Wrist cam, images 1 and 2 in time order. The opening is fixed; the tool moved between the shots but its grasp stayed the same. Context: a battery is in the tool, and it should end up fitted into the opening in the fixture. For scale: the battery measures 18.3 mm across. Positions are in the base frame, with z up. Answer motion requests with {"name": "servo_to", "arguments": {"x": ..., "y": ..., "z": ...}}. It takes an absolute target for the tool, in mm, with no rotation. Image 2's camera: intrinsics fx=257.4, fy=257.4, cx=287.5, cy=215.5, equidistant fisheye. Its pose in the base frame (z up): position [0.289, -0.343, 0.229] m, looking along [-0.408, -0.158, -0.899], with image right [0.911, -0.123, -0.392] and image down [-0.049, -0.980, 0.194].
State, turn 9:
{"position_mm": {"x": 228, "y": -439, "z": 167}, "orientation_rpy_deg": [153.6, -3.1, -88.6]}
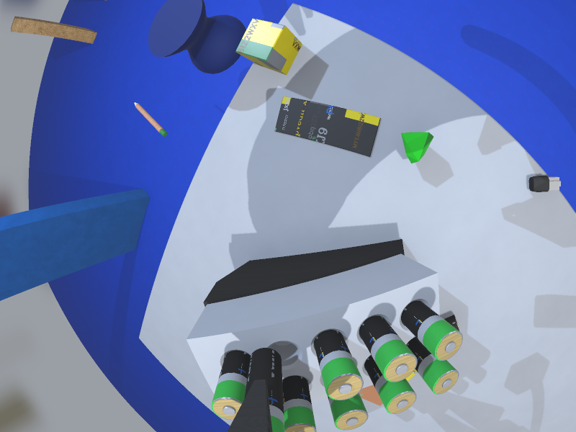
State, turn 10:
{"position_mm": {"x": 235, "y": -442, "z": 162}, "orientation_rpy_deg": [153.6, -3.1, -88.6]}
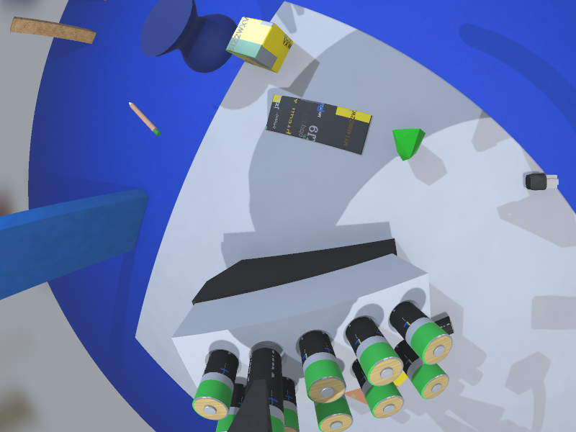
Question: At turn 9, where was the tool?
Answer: {"x": 228, "y": -439, "z": 167}
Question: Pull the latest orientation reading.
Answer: [153.6, -3.1, -88.6]
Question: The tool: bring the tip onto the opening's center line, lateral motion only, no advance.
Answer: {"name": "servo_to", "arguments": {"x": 236, "y": -442, "z": 161}}
